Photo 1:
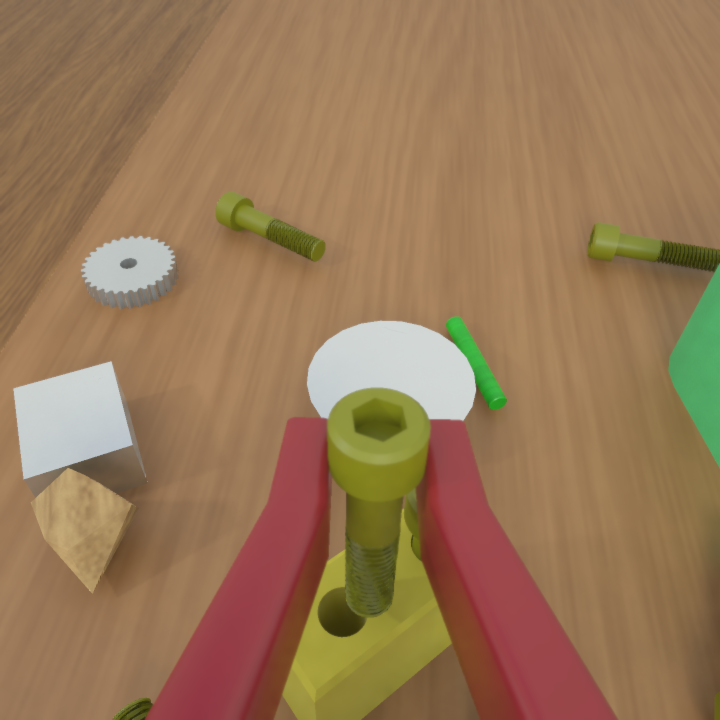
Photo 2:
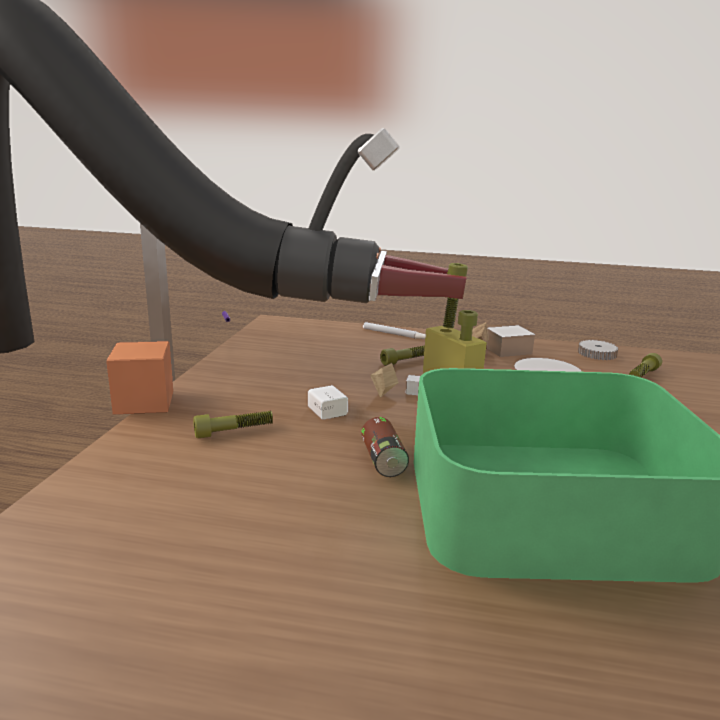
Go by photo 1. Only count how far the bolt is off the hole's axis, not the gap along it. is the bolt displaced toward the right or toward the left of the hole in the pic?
toward the right

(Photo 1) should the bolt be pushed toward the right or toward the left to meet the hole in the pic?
toward the left

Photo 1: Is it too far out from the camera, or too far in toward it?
Too far out from the camera, 2 mm.

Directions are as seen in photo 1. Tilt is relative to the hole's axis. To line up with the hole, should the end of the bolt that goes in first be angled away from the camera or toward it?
away
